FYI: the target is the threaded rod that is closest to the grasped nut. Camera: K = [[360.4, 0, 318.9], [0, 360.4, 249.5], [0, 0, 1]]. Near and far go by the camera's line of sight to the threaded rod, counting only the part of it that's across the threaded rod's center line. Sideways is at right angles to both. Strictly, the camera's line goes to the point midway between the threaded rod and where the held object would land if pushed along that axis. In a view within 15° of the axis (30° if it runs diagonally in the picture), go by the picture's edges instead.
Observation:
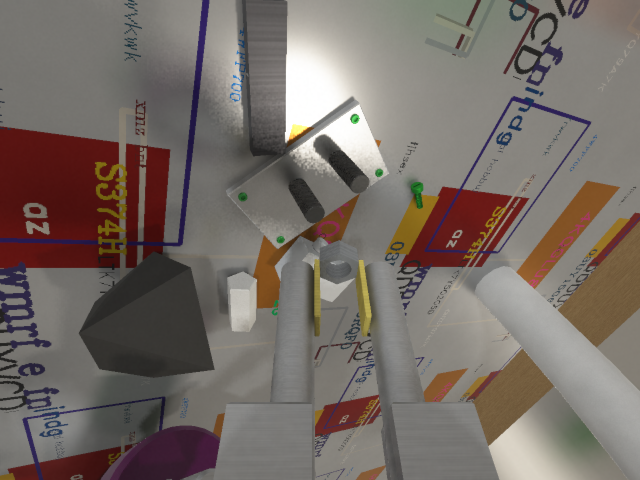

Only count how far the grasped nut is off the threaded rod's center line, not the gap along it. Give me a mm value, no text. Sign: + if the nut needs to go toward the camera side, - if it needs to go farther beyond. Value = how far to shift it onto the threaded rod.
6

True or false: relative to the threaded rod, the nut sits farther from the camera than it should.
True

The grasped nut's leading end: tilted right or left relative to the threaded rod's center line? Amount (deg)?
19° right

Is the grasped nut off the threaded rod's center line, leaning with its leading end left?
No
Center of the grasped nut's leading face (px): [337, 255]
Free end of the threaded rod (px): [315, 215]
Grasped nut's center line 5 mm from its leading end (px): [338, 263]
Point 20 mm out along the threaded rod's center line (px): [331, 240]
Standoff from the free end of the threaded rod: 25 mm
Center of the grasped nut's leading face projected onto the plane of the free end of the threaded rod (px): [318, 224]
